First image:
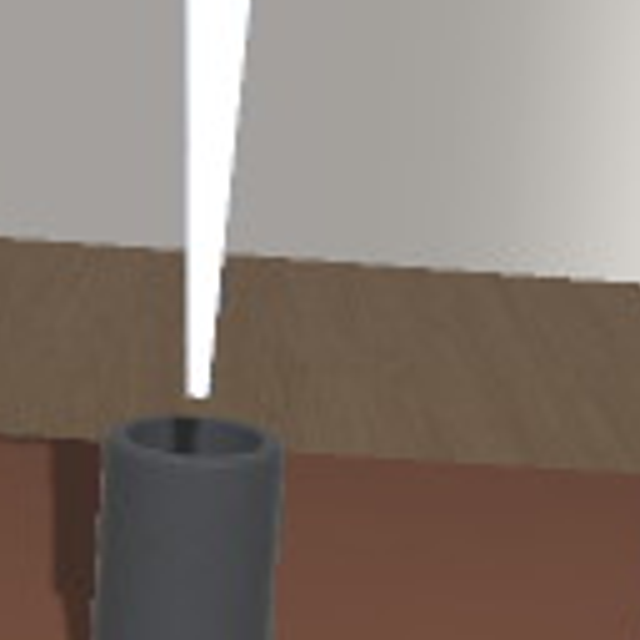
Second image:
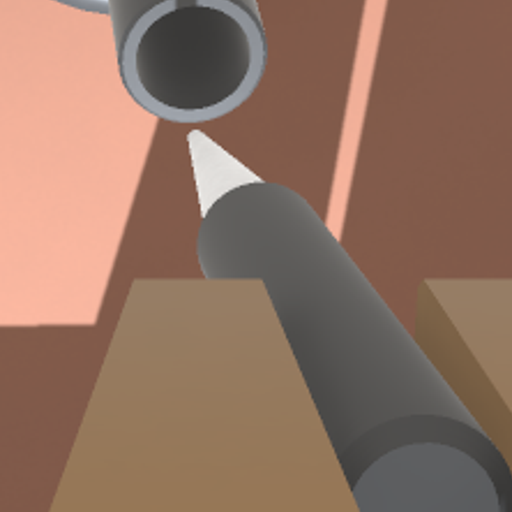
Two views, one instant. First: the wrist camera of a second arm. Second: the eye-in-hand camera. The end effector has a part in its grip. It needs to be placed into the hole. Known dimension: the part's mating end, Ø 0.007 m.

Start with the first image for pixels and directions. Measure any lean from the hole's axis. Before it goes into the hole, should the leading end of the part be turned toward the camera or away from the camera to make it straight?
away
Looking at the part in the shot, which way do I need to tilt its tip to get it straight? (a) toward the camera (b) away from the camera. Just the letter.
b
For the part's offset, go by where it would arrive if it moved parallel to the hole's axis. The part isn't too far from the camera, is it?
No, it isn't.
